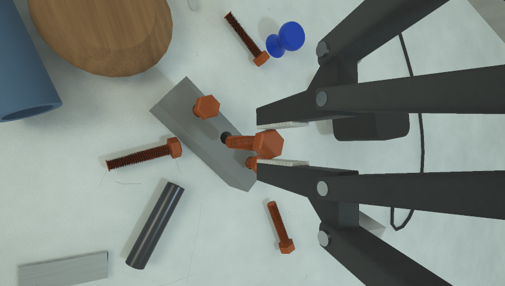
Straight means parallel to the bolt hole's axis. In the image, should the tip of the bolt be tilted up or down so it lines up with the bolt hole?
down
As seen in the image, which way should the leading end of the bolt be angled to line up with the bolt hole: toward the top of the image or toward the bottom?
bottom
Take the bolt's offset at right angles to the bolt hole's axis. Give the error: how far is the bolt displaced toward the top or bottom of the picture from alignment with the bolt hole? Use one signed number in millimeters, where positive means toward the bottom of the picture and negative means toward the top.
+2.7 mm
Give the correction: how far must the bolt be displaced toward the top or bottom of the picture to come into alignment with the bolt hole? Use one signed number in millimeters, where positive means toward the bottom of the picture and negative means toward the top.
-2.7 mm
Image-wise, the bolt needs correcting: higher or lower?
Higher
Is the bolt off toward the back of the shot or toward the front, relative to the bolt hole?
Toward the front
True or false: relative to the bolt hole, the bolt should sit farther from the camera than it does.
True
